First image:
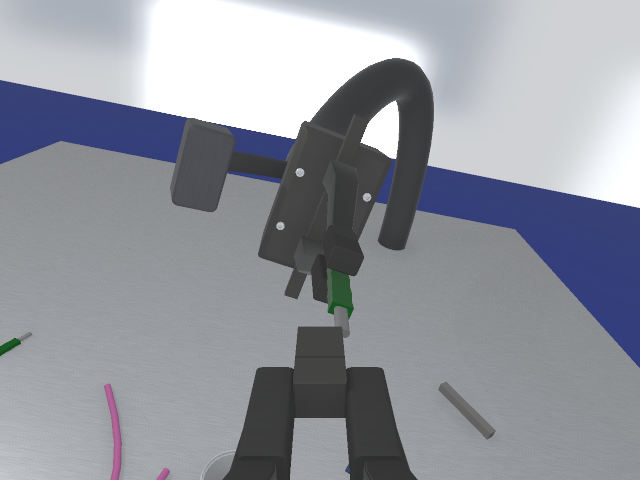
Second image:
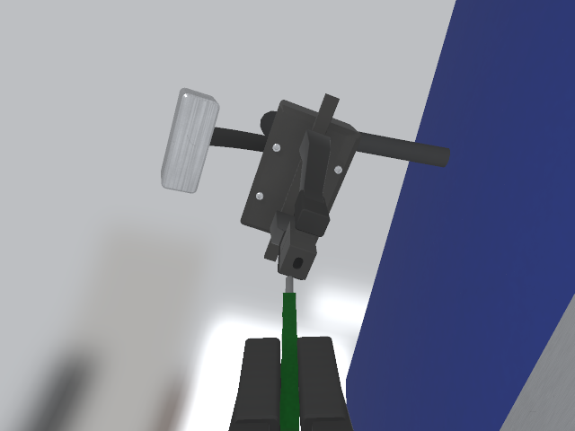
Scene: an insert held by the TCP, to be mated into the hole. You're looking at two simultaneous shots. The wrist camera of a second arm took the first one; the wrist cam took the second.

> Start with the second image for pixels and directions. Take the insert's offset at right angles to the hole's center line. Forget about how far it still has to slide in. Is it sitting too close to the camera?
No

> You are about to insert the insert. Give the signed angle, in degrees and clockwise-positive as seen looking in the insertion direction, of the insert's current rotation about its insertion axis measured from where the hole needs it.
-21°

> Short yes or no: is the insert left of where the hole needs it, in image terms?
Yes
